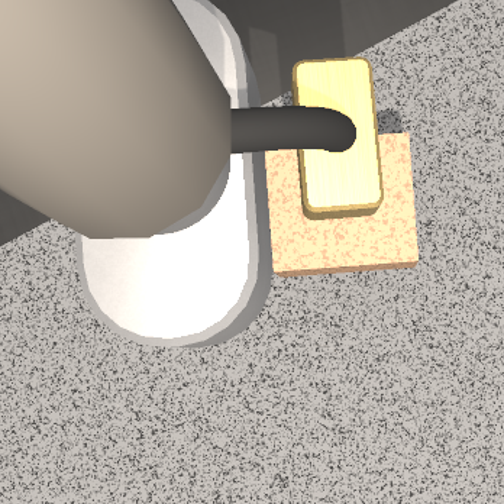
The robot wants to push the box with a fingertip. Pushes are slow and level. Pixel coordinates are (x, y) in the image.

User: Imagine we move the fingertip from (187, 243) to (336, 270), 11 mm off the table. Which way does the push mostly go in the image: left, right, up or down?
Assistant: right

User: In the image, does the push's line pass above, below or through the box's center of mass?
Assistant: Below it

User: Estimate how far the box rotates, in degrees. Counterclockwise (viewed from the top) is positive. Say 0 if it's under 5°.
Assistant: 29
